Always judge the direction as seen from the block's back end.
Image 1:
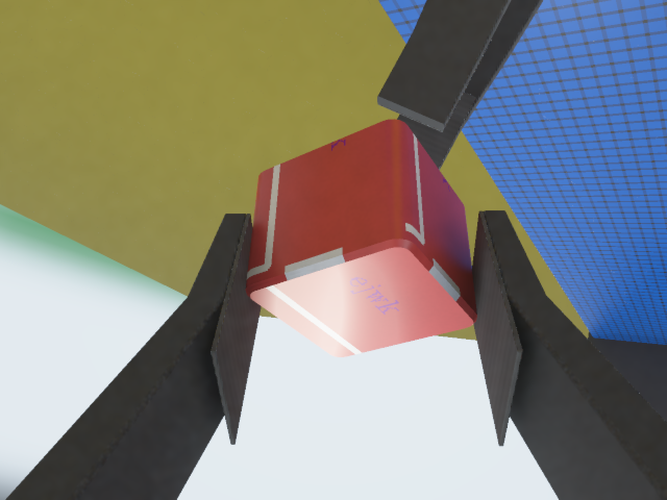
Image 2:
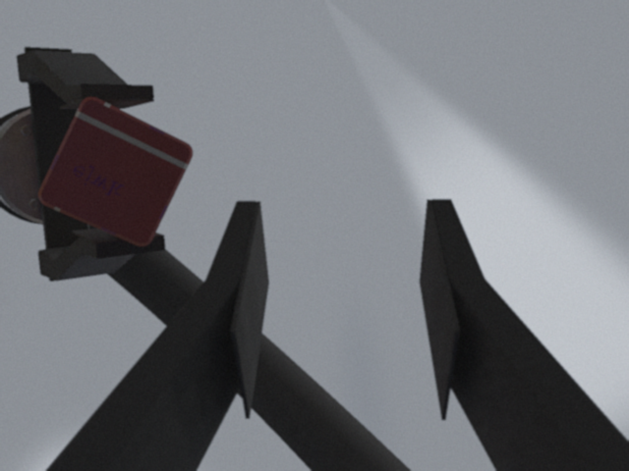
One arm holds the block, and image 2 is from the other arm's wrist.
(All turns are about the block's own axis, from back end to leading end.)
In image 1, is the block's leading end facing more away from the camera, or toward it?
away
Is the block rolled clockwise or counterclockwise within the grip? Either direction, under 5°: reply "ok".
counterclockwise
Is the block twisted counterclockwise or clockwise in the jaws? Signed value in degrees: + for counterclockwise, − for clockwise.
29
